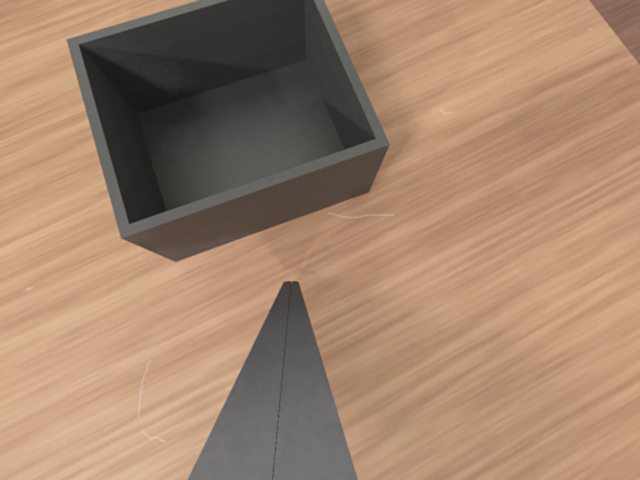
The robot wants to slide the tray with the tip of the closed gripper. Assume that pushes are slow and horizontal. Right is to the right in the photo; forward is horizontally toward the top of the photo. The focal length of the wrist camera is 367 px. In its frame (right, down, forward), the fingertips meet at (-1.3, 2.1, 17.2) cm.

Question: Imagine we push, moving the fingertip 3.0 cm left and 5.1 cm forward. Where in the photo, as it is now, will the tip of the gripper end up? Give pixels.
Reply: (231, 181)

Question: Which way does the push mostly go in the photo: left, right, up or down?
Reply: up

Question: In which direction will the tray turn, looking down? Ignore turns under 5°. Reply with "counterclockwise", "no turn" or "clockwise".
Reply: clockwise

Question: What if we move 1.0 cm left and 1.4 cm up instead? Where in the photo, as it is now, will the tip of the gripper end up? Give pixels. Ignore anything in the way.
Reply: (267, 282)
